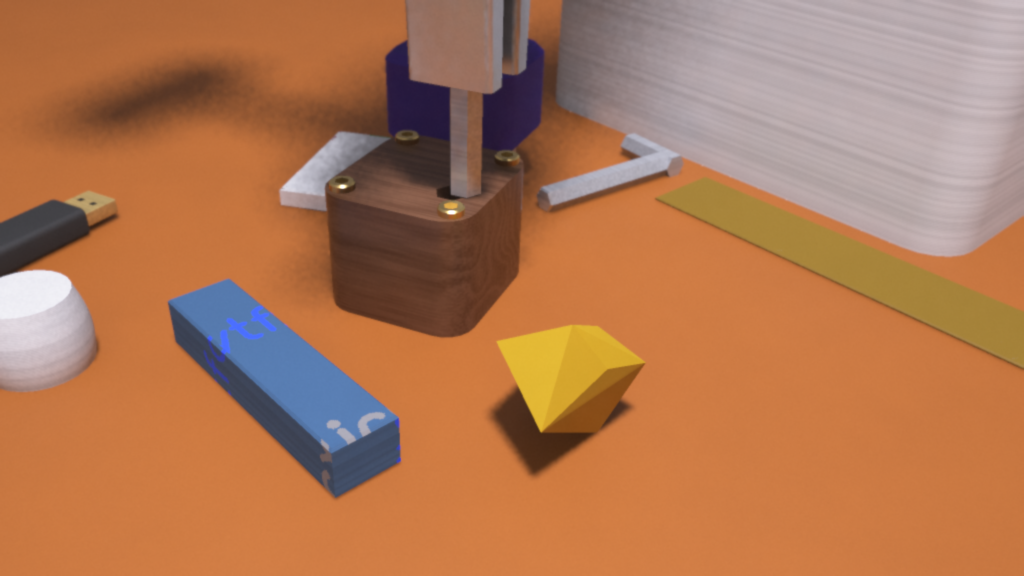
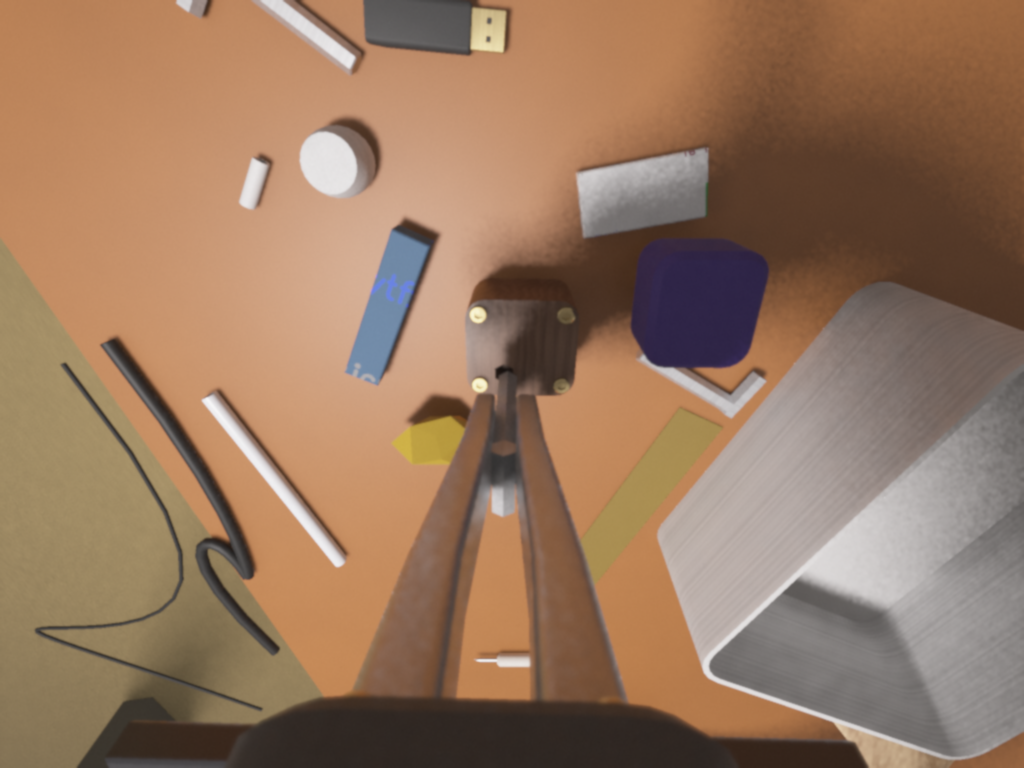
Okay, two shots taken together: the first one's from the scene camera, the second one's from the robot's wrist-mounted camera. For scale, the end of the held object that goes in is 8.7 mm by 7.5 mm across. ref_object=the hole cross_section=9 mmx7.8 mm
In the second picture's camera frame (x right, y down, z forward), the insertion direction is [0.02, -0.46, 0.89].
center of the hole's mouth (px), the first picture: [451, 192]
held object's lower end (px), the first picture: [465, 192]
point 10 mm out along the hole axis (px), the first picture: [451, 156]
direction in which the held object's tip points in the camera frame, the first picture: [-0.04, 0.85, 0.53]
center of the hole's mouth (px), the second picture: [504, 373]
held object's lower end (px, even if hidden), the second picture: [507, 380]
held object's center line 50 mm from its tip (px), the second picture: [504, 447]
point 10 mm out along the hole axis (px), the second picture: [503, 384]
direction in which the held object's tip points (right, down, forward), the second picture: [0.02, -0.46, 0.89]
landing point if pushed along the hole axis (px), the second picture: [507, 379]
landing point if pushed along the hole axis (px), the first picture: [465, 192]

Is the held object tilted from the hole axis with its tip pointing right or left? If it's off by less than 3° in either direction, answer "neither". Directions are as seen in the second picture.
neither

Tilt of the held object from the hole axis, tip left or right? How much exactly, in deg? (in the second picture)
0°

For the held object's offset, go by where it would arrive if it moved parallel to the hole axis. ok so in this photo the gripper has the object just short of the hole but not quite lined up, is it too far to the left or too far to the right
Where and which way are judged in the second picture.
too far to the right

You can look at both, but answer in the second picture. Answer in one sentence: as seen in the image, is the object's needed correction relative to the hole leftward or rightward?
Its needed correction is leftward.

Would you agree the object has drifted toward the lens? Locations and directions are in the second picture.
No
